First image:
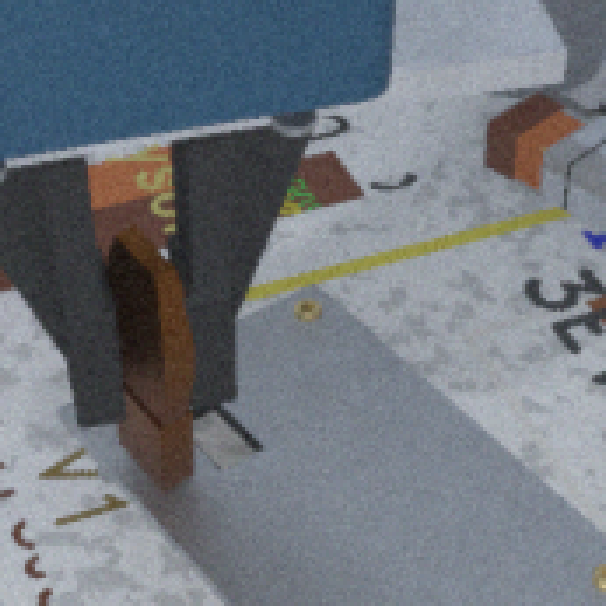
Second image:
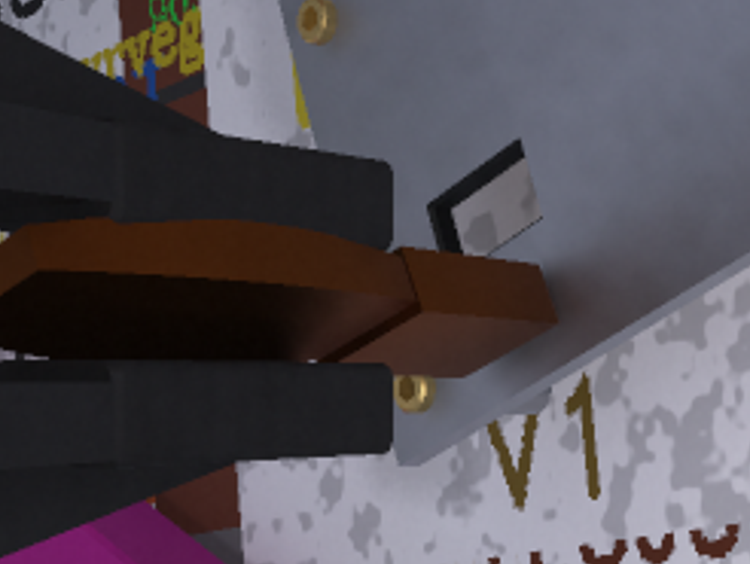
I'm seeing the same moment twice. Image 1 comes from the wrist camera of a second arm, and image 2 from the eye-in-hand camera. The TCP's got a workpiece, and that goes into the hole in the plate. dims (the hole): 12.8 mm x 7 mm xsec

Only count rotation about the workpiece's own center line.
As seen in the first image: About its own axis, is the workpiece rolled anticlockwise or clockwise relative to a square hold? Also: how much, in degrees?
24° anticlockwise
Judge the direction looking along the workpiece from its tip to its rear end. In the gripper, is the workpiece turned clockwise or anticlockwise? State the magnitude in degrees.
24° clockwise
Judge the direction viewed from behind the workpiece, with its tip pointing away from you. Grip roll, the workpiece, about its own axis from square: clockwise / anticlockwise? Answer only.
Anticlockwise
